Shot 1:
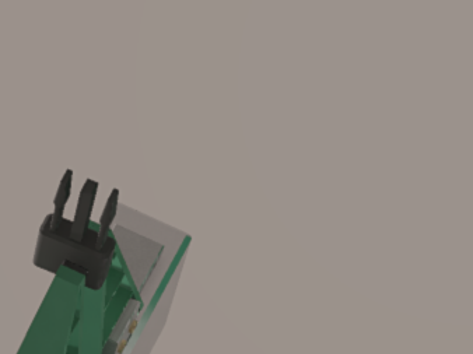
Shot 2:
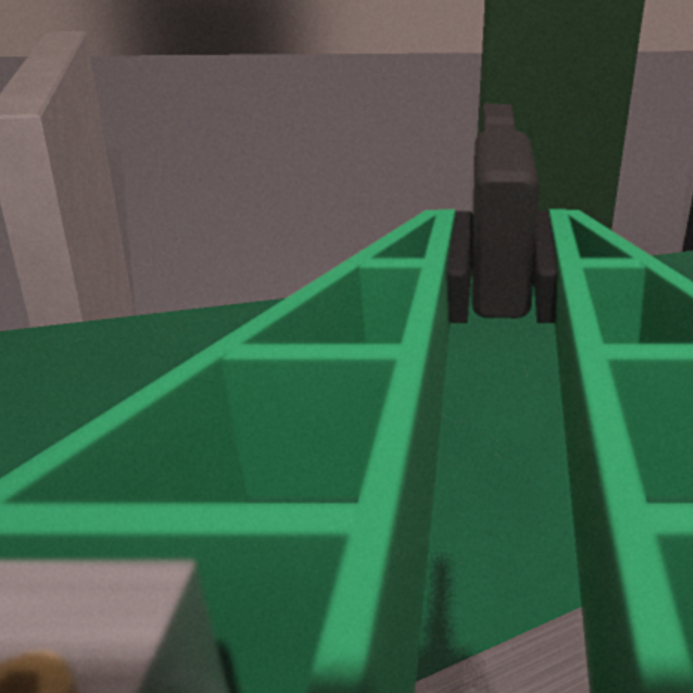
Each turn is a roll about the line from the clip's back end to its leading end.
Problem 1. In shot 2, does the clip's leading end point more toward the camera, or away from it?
Away

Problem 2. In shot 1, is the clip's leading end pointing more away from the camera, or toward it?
Toward

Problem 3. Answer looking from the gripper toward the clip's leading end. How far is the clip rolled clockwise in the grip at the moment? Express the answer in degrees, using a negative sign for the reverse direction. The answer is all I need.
2
